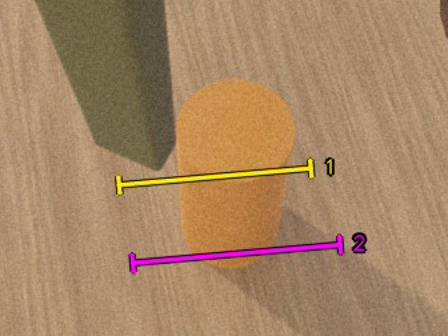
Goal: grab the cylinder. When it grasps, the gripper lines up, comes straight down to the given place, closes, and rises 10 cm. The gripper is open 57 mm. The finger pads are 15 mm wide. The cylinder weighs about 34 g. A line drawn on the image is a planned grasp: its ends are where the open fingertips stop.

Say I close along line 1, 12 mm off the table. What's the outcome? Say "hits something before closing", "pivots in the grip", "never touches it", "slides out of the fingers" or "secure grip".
secure grip
